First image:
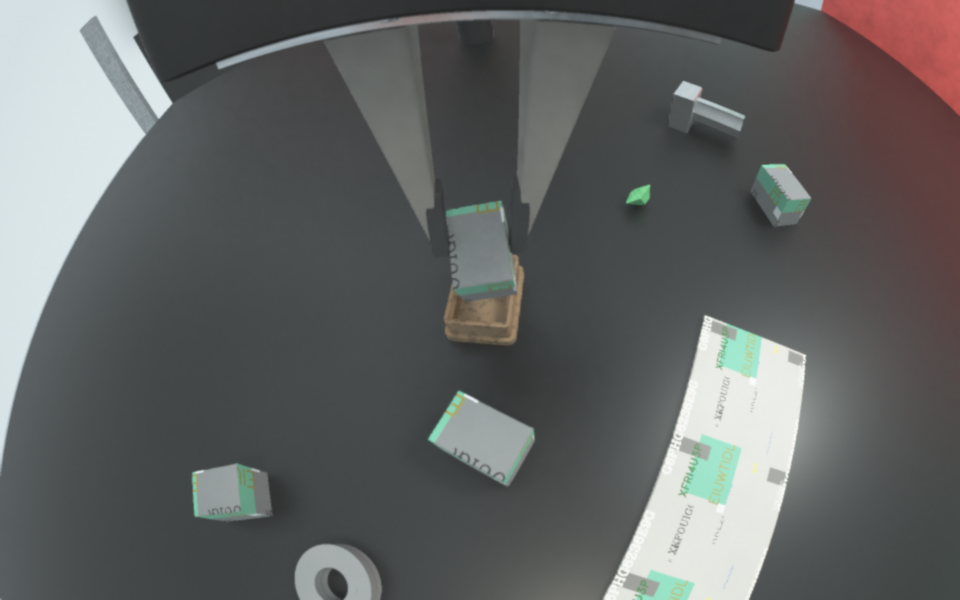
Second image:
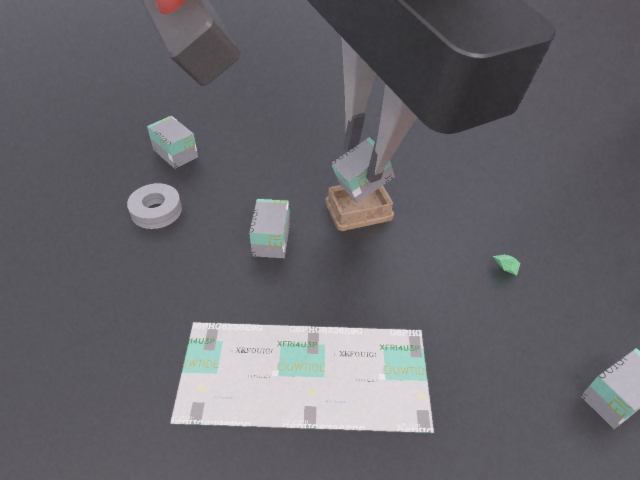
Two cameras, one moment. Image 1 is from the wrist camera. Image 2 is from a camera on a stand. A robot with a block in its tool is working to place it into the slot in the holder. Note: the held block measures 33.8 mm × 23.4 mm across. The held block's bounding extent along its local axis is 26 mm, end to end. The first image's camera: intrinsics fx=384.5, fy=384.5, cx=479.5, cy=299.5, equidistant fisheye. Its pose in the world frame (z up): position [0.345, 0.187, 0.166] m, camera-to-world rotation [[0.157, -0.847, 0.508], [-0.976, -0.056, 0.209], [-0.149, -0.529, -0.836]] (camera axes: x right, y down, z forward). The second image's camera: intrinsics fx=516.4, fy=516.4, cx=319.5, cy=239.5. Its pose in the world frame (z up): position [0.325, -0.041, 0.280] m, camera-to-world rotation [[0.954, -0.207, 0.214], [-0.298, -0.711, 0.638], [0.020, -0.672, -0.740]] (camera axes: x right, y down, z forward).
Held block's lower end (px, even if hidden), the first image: (487, 262)
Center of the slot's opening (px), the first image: (482, 287)
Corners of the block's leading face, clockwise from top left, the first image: (459, 233), (506, 225), (516, 293), (466, 301)
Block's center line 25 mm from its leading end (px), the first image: (478, 243)
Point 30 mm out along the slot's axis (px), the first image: (472, 248)
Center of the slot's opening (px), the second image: (360, 195)
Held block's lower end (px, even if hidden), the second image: (367, 181)
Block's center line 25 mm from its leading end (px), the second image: (359, 159)
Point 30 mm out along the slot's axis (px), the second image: (363, 165)
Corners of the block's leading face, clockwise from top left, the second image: (341, 185), (376, 160), (394, 177), (357, 203)
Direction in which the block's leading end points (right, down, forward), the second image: [0.30, 0.54, 0.79]
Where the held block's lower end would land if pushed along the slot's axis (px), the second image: (365, 199)
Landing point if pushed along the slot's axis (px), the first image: (492, 284)
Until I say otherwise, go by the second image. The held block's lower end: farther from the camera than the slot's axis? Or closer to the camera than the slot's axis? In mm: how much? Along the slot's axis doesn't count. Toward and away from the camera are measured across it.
Closer, 3 mm
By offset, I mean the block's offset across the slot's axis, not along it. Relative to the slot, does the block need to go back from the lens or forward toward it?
Back from the lens, 3 mm.
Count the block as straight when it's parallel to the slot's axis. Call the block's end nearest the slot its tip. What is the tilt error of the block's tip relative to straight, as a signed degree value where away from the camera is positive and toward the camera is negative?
+10°
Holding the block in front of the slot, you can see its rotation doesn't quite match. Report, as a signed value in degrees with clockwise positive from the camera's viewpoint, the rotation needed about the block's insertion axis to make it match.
+12 degrees
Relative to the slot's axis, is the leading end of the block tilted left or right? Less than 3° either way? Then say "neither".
Right
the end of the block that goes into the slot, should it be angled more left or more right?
left
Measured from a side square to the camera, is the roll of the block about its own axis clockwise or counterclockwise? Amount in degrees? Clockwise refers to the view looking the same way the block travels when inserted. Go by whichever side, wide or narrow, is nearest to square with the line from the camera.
Counterclockwise, 19°
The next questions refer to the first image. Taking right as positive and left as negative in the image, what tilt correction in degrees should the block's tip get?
-5°
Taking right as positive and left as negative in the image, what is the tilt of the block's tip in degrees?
5°
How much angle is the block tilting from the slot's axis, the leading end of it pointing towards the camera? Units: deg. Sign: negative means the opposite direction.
-20
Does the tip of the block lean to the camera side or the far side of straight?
It leans to the far side, by 20°.
